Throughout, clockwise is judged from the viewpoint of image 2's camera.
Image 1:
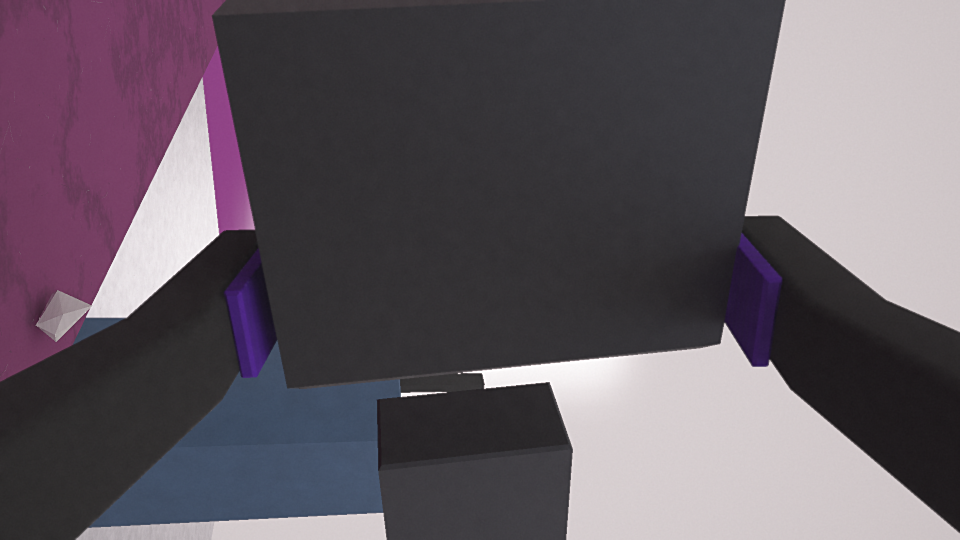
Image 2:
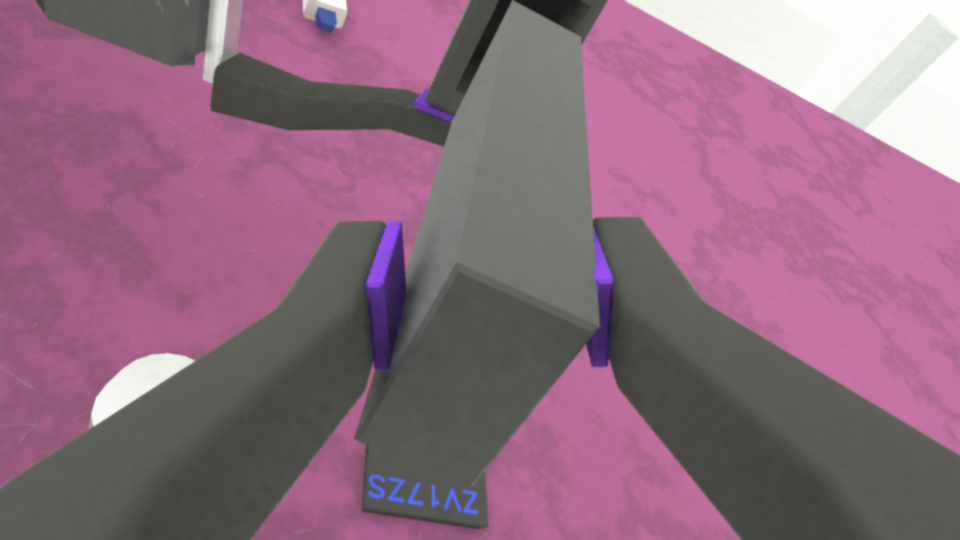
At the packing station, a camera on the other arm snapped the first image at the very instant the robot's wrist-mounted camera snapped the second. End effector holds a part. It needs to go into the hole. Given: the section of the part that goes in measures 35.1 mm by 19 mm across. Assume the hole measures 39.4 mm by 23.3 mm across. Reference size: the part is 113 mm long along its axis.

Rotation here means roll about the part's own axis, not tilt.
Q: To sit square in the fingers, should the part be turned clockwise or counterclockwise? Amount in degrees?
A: Counterclockwise, 27°
